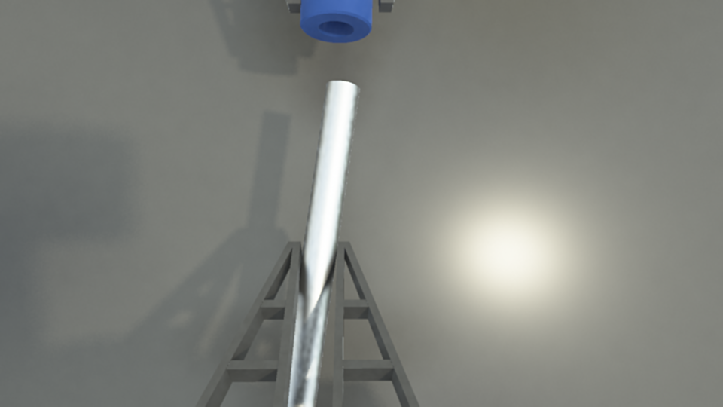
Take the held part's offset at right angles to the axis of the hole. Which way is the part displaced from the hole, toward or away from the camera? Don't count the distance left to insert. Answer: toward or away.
away

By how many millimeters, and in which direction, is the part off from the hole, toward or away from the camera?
2.4 mm away from the camera

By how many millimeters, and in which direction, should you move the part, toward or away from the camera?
2.4 mm toward the camera

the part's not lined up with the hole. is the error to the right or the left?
to the right

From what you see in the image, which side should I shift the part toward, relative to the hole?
The left

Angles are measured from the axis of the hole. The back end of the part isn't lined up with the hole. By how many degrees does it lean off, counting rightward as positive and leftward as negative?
-6°

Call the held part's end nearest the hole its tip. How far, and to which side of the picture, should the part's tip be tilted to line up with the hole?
6° to the left

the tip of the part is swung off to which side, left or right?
right
